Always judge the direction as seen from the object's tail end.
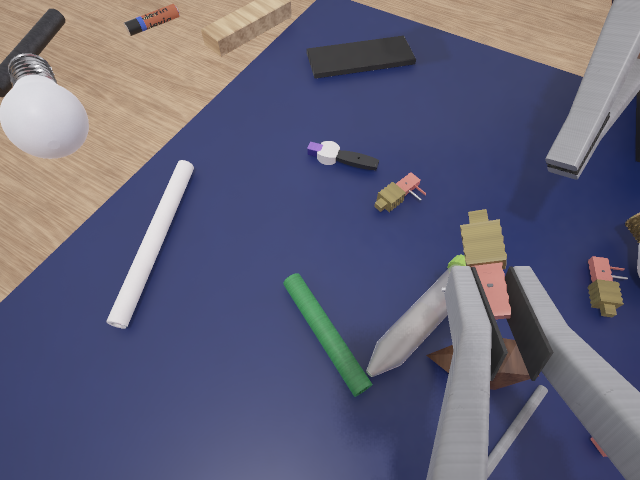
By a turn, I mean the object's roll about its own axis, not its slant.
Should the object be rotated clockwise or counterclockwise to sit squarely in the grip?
Clockwise
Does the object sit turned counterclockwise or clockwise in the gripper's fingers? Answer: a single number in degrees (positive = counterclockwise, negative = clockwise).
+21
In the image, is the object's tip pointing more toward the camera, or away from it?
Away
